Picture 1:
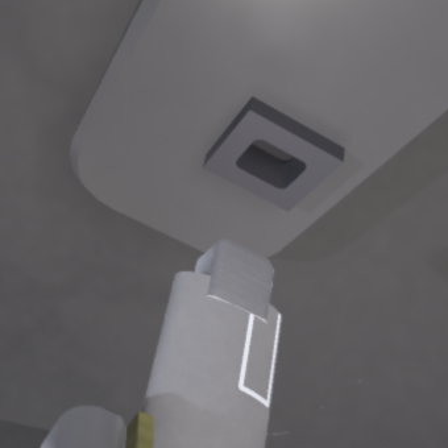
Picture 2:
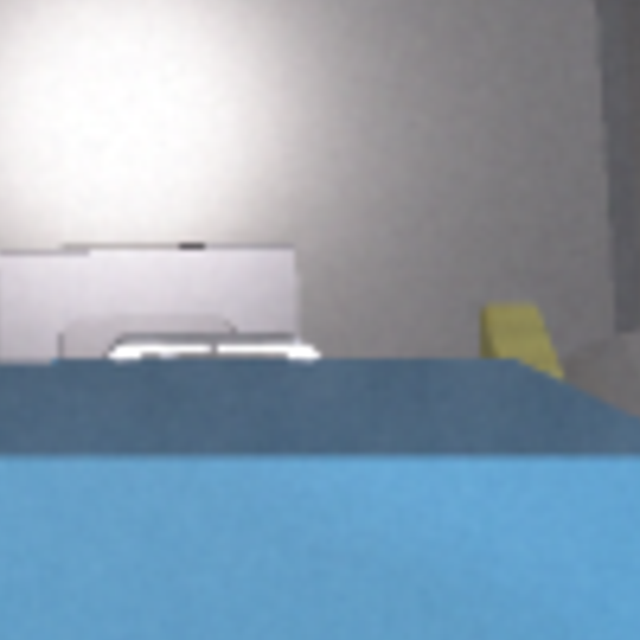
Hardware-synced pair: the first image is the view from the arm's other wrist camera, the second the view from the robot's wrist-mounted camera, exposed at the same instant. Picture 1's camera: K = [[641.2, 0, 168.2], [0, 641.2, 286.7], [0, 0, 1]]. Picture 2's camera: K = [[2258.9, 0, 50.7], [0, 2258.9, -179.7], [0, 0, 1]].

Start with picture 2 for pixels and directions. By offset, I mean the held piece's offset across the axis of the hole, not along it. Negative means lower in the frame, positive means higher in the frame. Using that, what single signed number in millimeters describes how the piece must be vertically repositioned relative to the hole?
-1.0 mm
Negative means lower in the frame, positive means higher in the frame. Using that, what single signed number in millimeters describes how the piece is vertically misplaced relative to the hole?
+1.0 mm
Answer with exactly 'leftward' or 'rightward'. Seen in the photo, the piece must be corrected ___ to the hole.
leftward
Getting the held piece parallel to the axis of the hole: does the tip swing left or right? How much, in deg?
0 degrees
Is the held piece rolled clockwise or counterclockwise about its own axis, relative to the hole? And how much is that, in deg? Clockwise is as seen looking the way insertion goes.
clockwise, 1 degree
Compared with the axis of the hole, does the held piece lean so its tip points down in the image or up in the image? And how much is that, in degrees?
down, 1 degree
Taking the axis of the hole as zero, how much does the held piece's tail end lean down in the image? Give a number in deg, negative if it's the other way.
-1
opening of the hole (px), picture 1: [270, 165]
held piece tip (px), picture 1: [236, 258]
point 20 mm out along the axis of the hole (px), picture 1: [254, 268]
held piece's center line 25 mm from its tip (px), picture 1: [204, 430]
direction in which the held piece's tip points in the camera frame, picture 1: [0.20, -0.82, 0.53]
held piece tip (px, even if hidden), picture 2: [207, 406]
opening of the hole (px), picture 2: [148, 381]
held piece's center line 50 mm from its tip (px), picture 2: [272, 616]
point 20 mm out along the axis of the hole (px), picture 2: [155, 431]
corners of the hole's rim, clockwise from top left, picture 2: [59, 316], [233, 312], [238, 445], [63, 450]
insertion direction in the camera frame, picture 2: [0.03, 0.13, 0.99]
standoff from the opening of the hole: 19.0 mm
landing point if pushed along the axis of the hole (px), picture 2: [193, 362]
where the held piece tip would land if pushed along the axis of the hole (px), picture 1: [254, 161]
